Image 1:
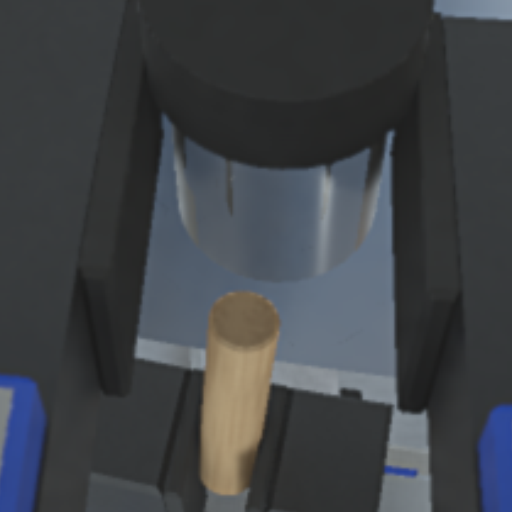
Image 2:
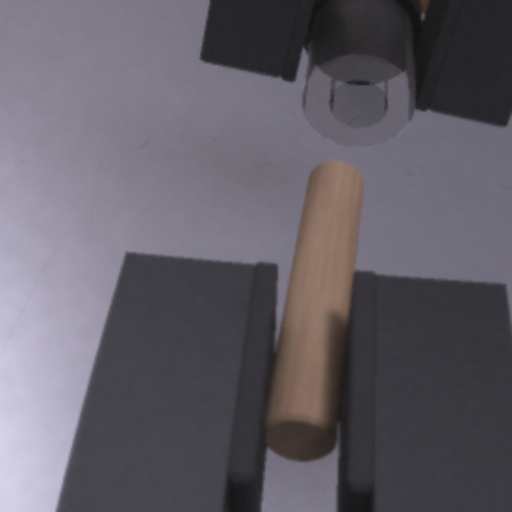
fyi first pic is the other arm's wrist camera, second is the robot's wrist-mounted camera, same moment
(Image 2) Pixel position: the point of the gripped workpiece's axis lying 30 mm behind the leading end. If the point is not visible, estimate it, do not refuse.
(308, 373)

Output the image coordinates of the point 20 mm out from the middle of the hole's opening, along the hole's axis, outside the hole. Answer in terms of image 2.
(354, 203)

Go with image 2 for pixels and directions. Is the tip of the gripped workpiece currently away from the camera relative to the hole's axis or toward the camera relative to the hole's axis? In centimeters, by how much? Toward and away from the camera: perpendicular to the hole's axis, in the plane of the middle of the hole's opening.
Toward, 0.21 cm

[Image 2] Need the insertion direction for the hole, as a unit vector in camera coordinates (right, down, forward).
[-0.03, -0.62, 0.79]

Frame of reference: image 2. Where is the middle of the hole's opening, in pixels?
(358, 104)

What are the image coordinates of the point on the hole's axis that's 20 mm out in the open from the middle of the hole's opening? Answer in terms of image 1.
(273, 309)

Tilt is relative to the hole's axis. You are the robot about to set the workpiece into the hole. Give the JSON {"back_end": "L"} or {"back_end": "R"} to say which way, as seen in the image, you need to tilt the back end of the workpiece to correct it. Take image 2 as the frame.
{"back_end": "R"}

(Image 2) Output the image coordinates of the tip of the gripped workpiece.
(336, 181)

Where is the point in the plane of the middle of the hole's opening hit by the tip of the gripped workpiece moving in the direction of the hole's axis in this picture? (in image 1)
(243, 215)

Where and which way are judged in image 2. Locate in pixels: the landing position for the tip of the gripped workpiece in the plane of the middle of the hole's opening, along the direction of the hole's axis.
(342, 90)

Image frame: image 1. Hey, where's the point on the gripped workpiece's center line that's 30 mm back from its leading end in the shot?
(229, 445)

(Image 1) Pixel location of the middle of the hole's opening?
(277, 198)

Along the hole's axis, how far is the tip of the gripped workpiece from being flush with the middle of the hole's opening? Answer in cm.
1.89 cm

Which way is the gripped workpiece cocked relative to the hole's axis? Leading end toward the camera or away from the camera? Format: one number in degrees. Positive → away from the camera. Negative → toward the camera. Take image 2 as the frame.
4

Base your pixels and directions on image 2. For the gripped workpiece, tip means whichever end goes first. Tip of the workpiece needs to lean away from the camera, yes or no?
No

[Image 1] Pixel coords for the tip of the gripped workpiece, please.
(244, 319)

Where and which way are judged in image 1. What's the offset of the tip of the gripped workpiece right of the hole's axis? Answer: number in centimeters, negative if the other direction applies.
-0.26

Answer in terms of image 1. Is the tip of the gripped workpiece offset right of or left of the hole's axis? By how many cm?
Left, 0.26 cm
